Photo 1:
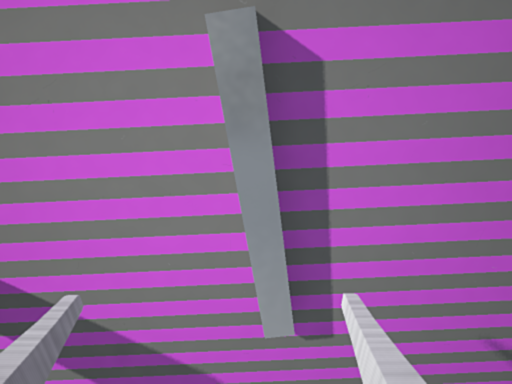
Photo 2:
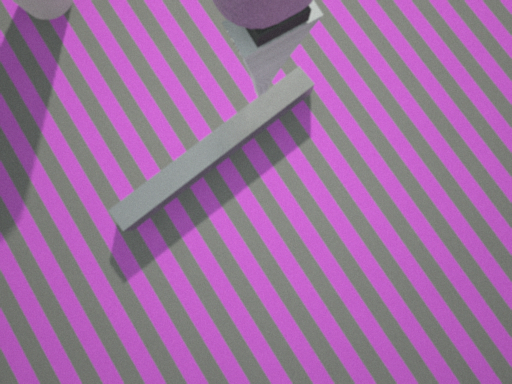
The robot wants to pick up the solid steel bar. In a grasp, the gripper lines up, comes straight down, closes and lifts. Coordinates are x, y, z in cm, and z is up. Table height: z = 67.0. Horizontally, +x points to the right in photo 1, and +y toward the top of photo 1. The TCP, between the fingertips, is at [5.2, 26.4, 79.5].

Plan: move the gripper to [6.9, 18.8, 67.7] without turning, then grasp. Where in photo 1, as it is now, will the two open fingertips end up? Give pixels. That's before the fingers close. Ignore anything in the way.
[211, 252] and [308, 252]

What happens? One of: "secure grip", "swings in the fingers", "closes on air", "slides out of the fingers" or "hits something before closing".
swings in the fingers
